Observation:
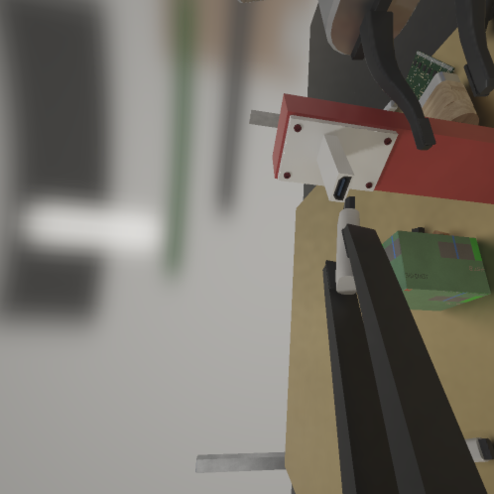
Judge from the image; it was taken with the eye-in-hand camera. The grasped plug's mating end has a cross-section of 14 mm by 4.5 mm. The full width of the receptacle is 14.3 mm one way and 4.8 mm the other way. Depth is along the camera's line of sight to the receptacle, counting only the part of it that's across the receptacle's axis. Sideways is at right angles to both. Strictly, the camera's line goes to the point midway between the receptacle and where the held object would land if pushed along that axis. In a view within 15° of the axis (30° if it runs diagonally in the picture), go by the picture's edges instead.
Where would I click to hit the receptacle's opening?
x=341, y=188
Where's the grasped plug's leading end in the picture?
x=348, y=205
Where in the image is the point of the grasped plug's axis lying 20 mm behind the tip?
x=348, y=236
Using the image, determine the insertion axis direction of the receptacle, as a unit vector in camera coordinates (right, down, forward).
[-0.08, -0.68, 0.73]
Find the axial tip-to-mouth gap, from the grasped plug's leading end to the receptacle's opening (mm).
25.0
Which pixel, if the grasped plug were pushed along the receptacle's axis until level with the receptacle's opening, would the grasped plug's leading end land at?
x=338, y=178
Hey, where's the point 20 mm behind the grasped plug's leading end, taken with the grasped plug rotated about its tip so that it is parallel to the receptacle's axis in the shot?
x=358, y=232
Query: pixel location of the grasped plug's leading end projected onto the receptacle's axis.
x=351, y=215
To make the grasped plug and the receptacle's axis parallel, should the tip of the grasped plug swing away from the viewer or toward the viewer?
away
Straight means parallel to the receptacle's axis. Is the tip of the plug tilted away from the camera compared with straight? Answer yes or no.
no
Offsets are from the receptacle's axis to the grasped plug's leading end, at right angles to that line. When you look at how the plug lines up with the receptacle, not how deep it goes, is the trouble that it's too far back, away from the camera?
No
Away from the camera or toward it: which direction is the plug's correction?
Away from the camera.
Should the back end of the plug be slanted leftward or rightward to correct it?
It should be slanted rightward.
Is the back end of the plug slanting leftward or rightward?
It slants leftward.
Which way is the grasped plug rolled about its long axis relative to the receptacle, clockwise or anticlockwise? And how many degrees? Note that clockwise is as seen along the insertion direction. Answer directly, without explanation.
11° anticlockwise
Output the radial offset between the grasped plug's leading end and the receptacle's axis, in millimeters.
6.9
